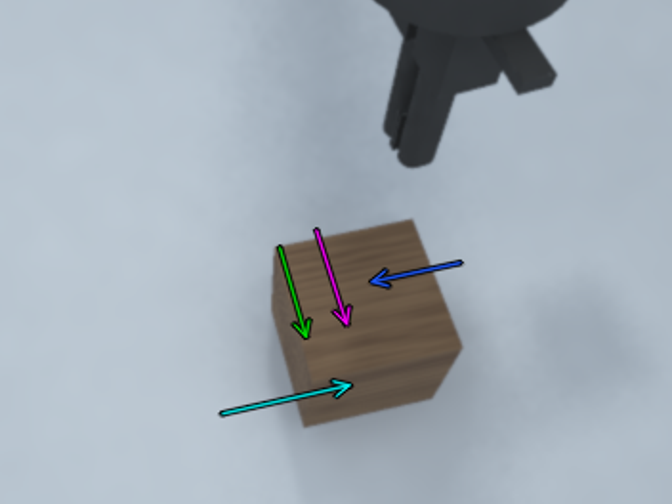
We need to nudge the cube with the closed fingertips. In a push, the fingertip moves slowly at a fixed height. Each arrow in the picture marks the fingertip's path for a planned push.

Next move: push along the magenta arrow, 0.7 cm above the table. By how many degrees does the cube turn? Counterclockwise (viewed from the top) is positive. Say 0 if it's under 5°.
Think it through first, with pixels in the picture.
The push goes from [316, 230] to [346, 323].
In the picture, it goes mostly down.
The center of mass is at [356, 326]. Projected to the push's height, it's at [350, 346].
The push's line passes through the center of mass.
Pushing down, through the center of mass, slides it with almost no turn.
Answer: 0
